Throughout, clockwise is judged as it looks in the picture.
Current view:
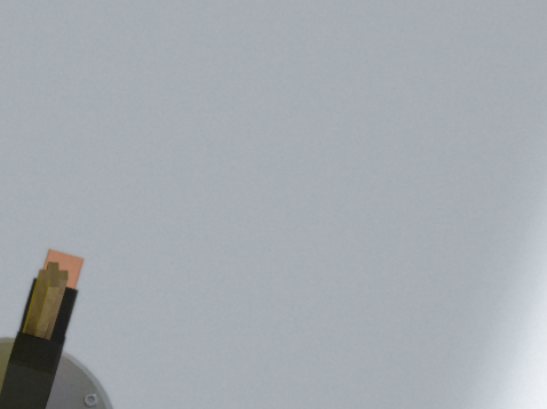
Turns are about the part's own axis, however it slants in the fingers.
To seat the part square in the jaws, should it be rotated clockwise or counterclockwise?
clockwise
